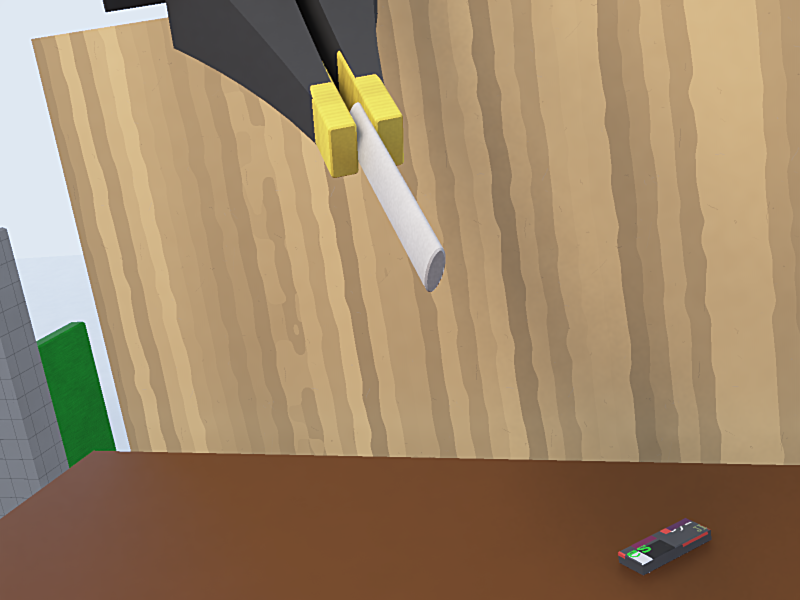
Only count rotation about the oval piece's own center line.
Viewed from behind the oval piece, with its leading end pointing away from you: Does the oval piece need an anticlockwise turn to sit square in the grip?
no

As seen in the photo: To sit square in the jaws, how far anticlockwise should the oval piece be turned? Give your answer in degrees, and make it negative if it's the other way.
12

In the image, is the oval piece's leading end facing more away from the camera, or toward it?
toward

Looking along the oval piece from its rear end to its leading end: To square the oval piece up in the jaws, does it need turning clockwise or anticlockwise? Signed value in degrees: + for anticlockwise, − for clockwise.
-12

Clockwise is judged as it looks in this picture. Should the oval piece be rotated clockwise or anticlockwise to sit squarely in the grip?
anticlockwise
